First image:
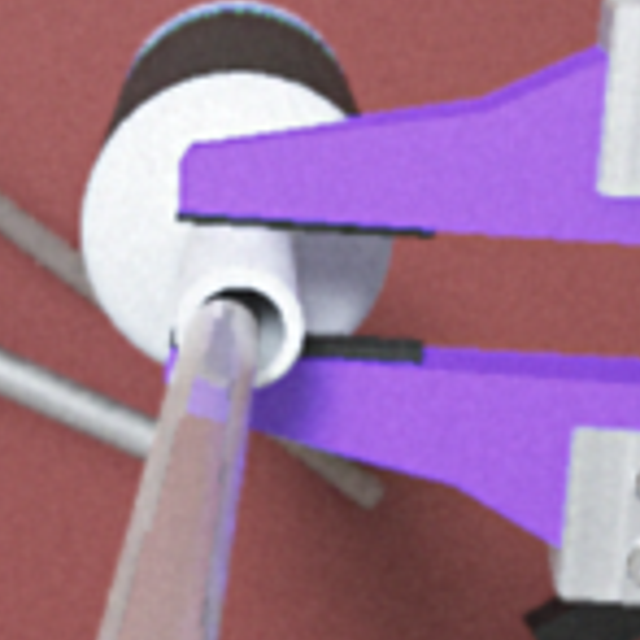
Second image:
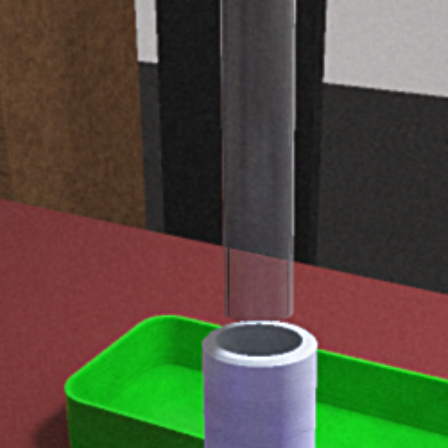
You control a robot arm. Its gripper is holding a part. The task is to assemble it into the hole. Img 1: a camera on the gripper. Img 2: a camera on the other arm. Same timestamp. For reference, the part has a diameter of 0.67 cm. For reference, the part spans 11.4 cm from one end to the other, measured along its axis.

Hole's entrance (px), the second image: (259, 339)
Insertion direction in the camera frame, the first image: [0.05, -0.26, 0.96]
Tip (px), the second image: (258, 312)
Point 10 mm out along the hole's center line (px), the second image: (259, 239)
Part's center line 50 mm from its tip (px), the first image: (178, 544)
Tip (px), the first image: (221, 338)
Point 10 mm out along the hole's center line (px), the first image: (239, 362)
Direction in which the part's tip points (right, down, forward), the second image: [0.00, 0.97, 0.25]
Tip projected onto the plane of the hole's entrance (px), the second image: (258, 333)

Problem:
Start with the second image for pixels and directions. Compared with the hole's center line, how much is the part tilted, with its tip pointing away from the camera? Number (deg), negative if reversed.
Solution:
-3

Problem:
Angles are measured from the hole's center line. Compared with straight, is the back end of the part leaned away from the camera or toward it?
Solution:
Away from the camera
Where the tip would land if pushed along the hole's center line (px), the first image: (221, 331)

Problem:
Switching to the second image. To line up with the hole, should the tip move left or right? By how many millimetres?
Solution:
Right, 0.1 mm
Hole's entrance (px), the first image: (238, 331)
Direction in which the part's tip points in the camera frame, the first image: [0.10, -0.26, 0.96]

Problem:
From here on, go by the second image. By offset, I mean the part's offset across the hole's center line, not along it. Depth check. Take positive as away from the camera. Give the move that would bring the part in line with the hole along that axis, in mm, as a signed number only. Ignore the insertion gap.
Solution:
-1.5
